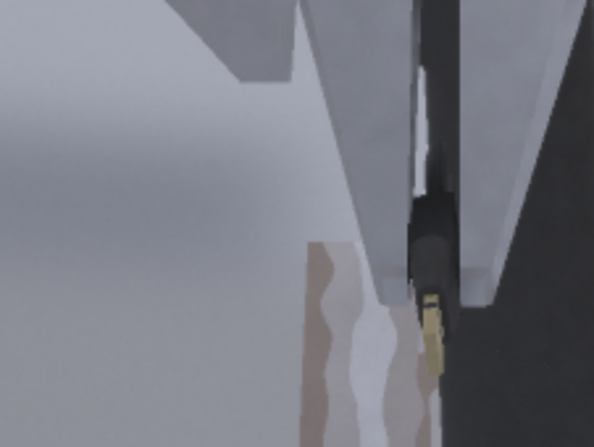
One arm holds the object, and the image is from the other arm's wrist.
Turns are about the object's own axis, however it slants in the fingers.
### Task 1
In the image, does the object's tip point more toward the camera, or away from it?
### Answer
toward
